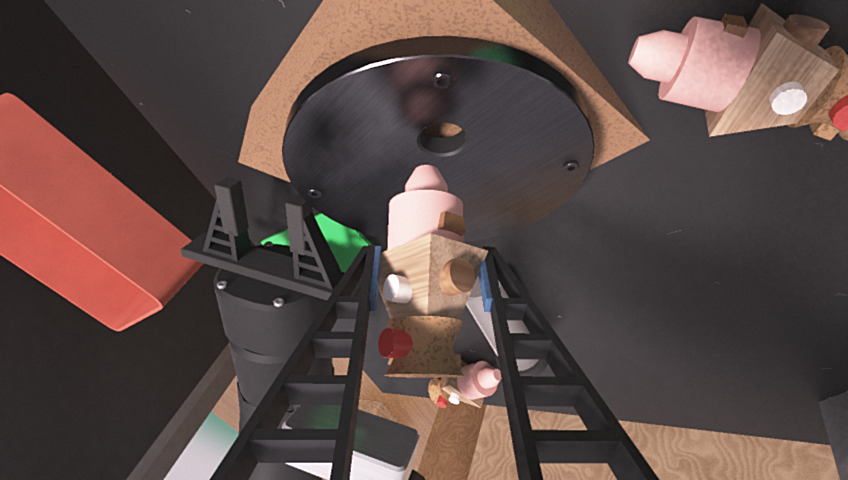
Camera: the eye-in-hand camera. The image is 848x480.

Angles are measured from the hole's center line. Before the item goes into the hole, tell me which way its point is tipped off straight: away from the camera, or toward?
Toward
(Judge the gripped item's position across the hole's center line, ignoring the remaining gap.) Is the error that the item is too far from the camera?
Yes
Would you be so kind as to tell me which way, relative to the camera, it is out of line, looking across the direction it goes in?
Away from the camera
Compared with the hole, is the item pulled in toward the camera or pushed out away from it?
Pushed out
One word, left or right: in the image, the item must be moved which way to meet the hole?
right
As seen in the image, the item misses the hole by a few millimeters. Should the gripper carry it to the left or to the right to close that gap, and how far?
To the right, 5.5 mm
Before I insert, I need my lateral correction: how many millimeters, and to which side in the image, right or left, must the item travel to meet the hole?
5.5 mm, right
